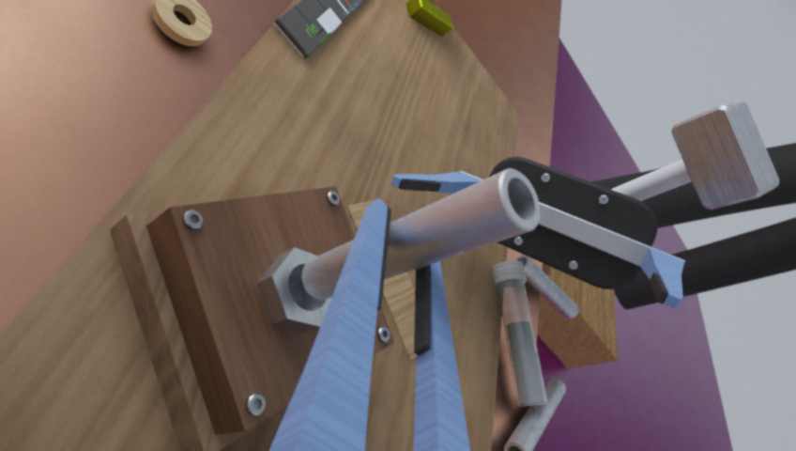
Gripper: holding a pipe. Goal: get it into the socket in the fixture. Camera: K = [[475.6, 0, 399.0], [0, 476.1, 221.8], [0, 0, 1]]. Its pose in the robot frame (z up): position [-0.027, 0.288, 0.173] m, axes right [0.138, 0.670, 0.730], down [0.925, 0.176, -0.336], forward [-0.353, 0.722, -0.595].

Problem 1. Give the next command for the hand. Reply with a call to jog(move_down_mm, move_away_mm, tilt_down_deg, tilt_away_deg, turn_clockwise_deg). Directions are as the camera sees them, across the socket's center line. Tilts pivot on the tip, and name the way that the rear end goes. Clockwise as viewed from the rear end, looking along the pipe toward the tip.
jog(1.1, 0.1, -1, 8, 0)
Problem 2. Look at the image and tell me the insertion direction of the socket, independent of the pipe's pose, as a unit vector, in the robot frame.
[0.00, 0.00, -1.00]
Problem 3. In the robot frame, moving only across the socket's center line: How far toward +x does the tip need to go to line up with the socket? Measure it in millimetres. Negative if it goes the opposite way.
1.0
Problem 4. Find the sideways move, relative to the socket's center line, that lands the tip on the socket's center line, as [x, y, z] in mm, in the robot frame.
[1.0, 0.5, 0.0]
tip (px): (320, 278)
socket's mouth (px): (308, 287)
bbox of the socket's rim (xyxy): [288, 263, 327, 311]
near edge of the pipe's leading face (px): (303, 285)
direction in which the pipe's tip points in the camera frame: [-0.65, 0.30, 0.70]
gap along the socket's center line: 7.5 mm
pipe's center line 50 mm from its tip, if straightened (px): (434, 230)
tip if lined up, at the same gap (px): (322, 281)
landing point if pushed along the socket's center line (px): (307, 284)
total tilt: 8°
